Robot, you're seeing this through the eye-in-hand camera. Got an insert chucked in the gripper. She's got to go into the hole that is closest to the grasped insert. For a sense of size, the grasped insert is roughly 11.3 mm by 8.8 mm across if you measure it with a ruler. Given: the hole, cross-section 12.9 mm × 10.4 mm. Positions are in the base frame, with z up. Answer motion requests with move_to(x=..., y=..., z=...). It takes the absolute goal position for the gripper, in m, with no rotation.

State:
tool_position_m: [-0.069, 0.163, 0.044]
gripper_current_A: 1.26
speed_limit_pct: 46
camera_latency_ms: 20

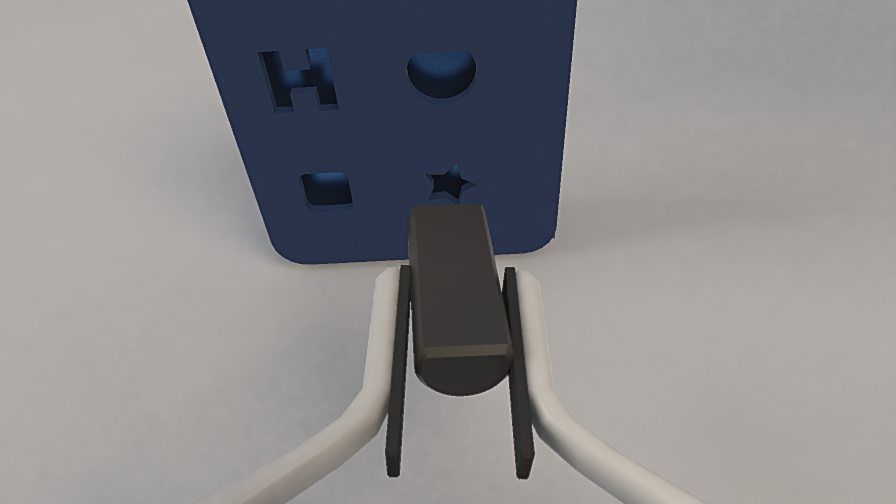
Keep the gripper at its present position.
move_to(x=-0.069, y=0.163, z=0.044)

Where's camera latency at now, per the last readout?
20 ms
